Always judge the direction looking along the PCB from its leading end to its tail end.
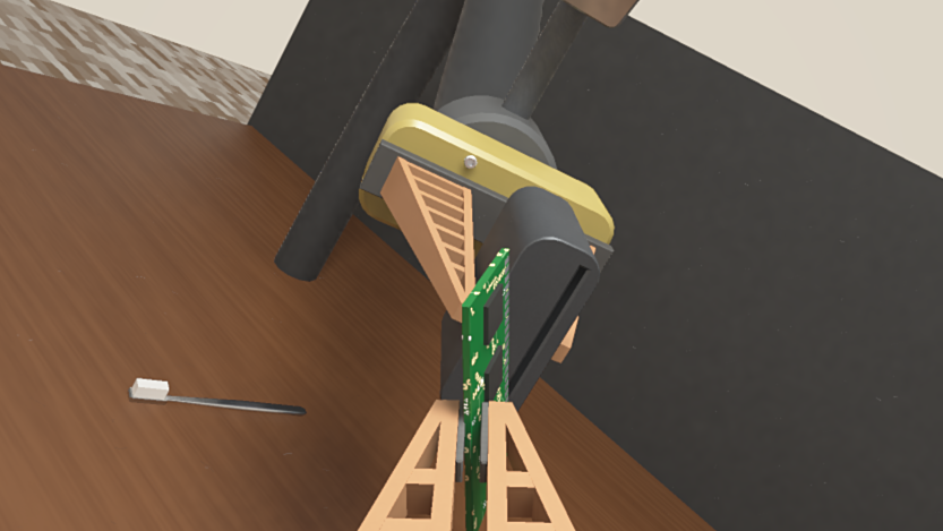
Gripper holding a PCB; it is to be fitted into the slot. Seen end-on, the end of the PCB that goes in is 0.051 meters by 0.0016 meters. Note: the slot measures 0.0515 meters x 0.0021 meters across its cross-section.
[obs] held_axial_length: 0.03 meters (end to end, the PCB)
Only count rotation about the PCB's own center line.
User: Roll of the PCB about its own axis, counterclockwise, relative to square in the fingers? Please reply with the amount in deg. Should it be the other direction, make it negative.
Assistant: -2.8
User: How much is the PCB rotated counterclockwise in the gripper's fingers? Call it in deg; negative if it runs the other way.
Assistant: -2.8
